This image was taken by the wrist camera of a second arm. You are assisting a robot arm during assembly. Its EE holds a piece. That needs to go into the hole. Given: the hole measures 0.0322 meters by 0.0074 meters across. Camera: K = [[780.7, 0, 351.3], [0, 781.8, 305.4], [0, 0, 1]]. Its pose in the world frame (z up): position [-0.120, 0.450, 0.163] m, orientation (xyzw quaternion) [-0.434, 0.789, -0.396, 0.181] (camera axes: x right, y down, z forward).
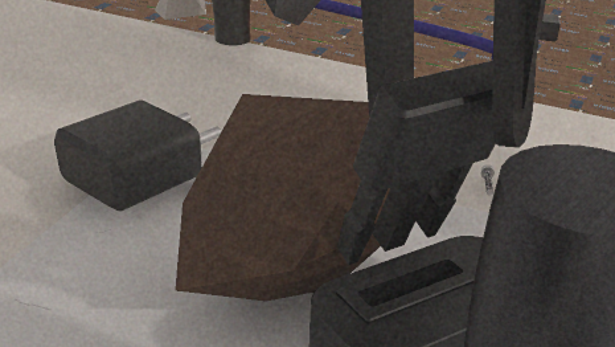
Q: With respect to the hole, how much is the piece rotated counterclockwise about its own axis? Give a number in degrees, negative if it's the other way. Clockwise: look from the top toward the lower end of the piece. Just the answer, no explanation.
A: -1
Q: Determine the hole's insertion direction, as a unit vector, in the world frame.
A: [0.00, 0.00, -1.00]
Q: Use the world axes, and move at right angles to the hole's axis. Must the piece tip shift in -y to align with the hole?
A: Yes
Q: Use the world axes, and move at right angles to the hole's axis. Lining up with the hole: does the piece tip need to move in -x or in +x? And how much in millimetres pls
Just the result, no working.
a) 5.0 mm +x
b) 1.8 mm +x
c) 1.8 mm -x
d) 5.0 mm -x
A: d
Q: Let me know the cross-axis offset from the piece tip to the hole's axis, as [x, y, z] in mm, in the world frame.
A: [-5.0, -5.9, 0.0]
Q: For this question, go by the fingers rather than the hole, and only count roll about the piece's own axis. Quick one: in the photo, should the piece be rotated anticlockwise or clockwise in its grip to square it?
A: It should be rotated anticlockwise in its grip.
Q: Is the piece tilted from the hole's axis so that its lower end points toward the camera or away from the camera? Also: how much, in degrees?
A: Away, 17°
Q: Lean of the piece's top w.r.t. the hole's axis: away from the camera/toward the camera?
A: Toward
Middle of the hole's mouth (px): (411, 281)
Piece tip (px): (387, 240)
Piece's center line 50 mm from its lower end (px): (451, 96)
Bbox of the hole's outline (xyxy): [355, 258, 465, 307]
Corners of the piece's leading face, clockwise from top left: (336, 245), (423, 216), (436, 235), (348, 265)
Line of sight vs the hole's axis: 54°
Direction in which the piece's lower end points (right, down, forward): [-0.23, 0.53, 0.81]
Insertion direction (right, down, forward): [-0.06, 0.78, 0.62]
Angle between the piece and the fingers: 33°
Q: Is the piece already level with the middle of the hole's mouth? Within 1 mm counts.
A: No
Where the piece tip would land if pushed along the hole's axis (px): (383, 278)
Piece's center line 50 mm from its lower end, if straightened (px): (406, 53)
